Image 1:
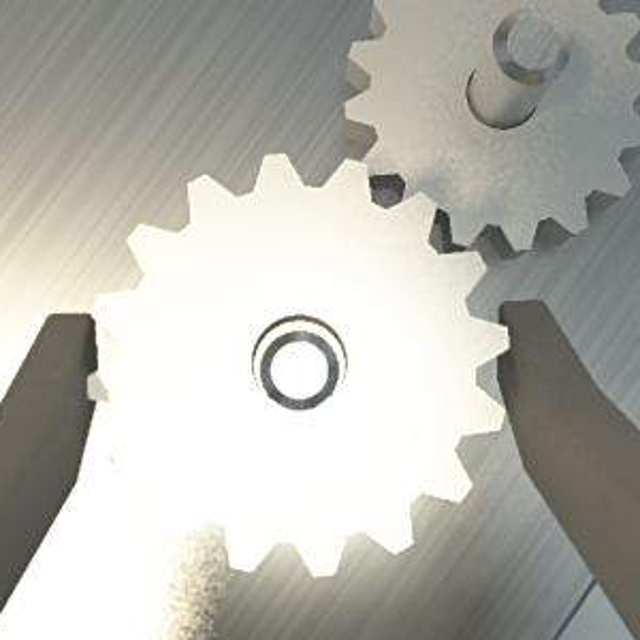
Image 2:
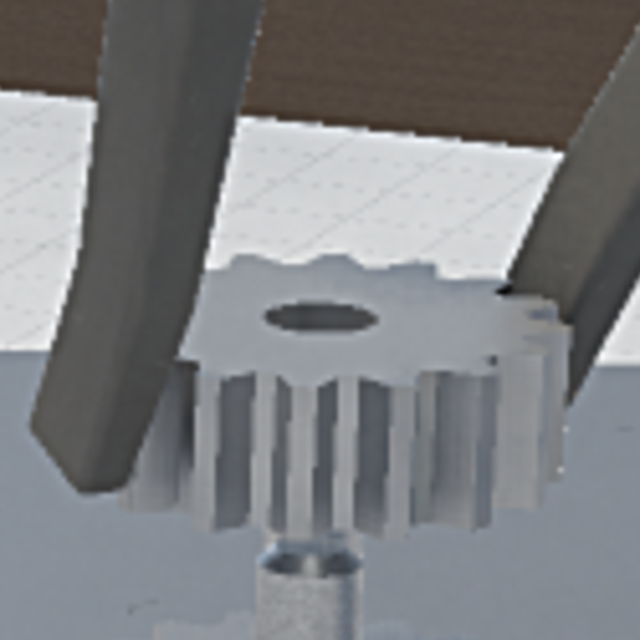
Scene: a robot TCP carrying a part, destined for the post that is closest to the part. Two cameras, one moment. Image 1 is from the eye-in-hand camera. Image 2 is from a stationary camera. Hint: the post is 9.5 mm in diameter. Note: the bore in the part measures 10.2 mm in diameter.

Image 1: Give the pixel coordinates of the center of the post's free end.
(299, 370)

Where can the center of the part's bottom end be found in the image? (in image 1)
(299, 366)

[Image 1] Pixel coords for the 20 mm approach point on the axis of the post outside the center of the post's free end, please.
(299, 364)

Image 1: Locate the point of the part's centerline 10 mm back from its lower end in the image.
(299, 363)

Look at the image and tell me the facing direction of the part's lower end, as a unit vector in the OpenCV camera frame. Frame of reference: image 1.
[-0.04, 0.09, 1.00]

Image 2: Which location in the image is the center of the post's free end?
(310, 545)

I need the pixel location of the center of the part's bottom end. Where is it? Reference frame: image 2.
(313, 467)

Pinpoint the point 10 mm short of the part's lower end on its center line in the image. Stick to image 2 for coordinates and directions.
(318, 362)

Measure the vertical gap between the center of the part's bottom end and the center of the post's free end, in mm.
7 mm

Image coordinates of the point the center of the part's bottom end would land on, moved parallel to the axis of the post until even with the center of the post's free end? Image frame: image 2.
(309, 545)

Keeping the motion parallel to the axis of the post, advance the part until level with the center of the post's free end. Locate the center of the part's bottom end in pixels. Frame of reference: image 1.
(299, 368)
